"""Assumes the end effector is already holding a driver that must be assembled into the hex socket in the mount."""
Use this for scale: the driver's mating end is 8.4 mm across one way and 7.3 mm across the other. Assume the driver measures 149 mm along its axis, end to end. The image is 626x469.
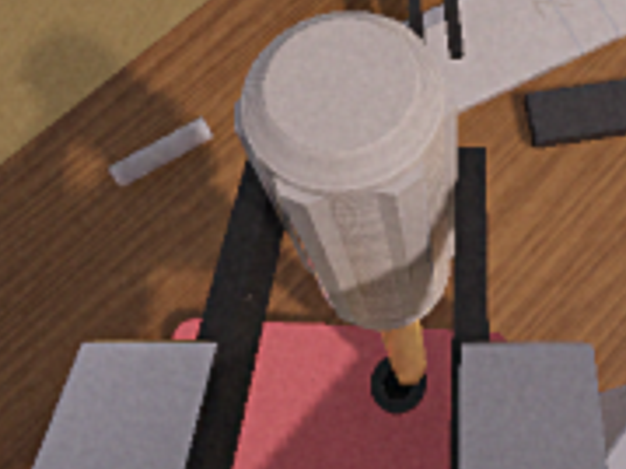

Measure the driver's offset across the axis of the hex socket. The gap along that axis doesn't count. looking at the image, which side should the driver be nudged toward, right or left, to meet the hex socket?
left
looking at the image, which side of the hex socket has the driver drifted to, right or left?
right
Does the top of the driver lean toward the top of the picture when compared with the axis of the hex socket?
yes
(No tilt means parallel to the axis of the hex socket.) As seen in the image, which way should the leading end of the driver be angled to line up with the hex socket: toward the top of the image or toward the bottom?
top
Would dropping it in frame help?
Yes
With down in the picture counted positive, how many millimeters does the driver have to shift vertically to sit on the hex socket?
2 mm
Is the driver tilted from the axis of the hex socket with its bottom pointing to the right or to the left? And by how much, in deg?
right, 2 degrees
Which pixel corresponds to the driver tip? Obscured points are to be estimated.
[410, 367]
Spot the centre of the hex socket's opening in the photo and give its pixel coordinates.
[398, 383]
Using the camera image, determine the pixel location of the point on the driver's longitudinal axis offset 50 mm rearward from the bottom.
[398, 318]
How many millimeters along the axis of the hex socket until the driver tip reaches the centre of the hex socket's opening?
Hard to tell when looking along the axis: about 0 to 22 mm. A look from the side would settle it.
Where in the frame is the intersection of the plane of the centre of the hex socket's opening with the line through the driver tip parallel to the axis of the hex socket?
[411, 373]
